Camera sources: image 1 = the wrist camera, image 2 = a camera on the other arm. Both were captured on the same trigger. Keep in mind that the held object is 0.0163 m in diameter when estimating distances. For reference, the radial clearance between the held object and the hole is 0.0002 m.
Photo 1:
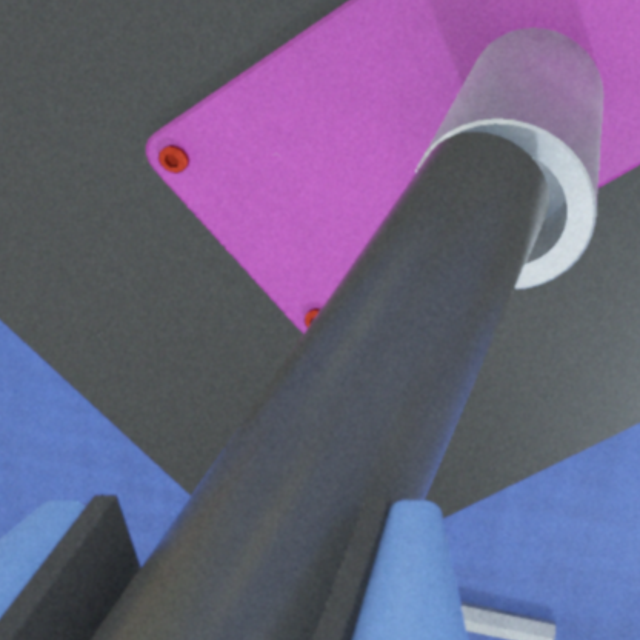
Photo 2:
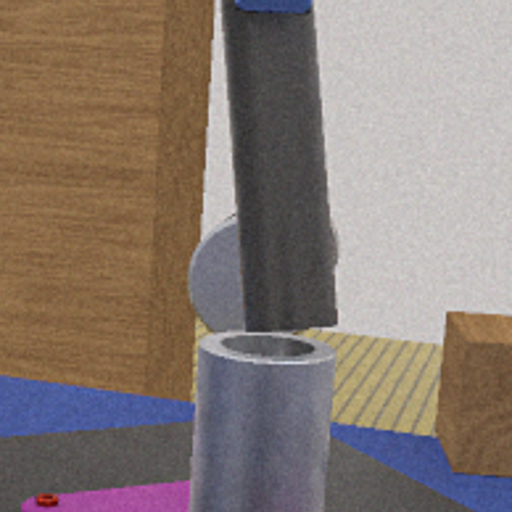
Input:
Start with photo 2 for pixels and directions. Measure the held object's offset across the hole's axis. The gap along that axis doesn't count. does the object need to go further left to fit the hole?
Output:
yes

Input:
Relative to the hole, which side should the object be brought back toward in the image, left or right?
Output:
Left

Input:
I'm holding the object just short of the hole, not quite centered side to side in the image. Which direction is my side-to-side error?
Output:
Rightward.

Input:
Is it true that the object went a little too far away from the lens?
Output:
Yes

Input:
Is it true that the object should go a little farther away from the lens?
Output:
No

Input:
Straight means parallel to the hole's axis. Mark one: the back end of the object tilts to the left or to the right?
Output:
left

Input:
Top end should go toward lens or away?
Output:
toward

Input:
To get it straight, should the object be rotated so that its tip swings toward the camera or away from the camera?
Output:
Away from the camera

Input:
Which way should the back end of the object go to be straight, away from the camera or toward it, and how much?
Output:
Toward the camera, 9 degrees.
